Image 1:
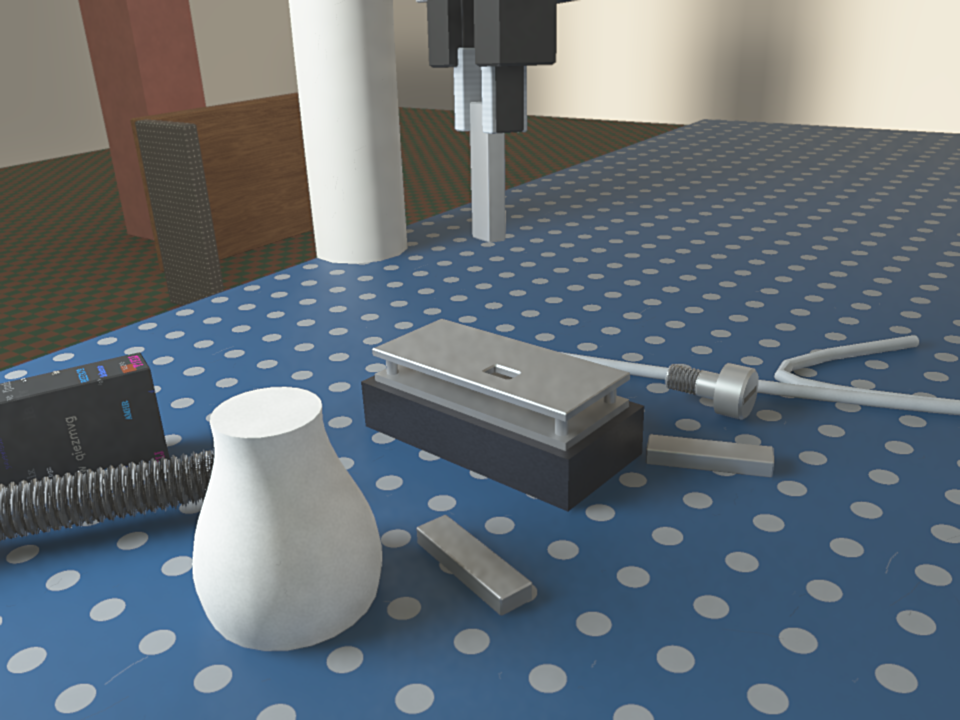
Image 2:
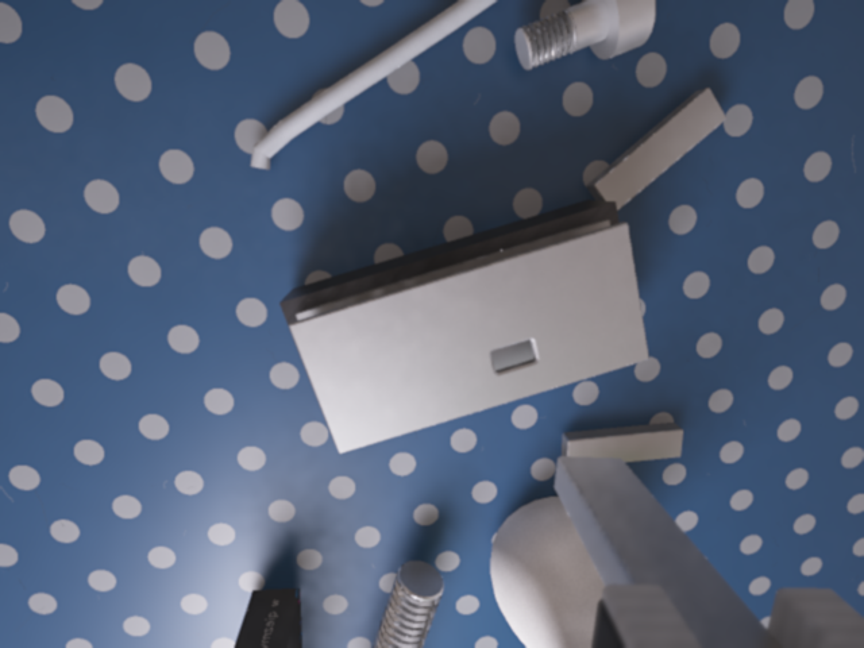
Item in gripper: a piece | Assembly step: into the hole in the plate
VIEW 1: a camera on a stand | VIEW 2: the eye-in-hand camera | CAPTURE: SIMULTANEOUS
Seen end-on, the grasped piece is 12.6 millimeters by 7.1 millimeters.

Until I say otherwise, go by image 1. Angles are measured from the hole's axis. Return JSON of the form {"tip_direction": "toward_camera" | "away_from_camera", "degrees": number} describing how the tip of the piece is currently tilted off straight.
{"tip_direction": "toward_camera", "degrees": 5}
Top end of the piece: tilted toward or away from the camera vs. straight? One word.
away
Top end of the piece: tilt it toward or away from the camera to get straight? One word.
toward
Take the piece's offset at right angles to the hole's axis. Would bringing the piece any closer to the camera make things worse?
Yes
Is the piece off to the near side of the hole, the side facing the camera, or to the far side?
near
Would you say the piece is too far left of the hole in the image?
Yes
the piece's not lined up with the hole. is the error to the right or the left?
to the left
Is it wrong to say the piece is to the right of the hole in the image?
Yes
